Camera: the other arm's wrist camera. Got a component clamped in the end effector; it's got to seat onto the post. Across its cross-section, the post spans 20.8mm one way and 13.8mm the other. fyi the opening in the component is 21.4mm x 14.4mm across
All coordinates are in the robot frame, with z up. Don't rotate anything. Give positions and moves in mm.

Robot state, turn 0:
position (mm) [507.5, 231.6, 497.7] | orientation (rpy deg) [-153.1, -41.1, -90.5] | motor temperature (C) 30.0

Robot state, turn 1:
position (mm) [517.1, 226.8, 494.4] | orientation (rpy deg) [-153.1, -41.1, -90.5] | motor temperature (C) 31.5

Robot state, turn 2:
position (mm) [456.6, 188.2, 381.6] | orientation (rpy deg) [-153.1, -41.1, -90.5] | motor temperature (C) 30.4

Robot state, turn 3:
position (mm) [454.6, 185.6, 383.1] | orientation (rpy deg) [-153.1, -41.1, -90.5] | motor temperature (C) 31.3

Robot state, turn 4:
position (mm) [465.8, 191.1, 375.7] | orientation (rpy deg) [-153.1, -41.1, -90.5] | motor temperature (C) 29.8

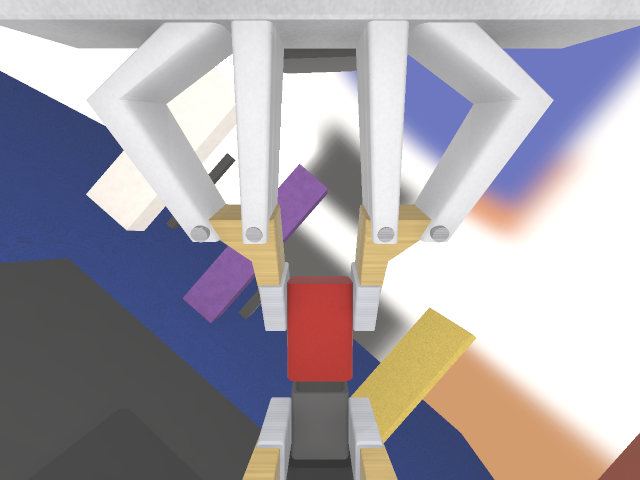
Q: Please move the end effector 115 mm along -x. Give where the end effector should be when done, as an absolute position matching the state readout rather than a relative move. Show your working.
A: Now at [465.8, 191.1, 375.7]
Move by [-115.0, 0.0, 0.0]
x: 465.8 - 115.0 = 350.8
y: 191.1 + 0.0 = 191.1
z: 375.7 + 0.0 = 375.7
Answer: [350.8, 191.1, 375.7]
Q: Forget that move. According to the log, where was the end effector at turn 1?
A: [517.1, 226.8, 494.4]
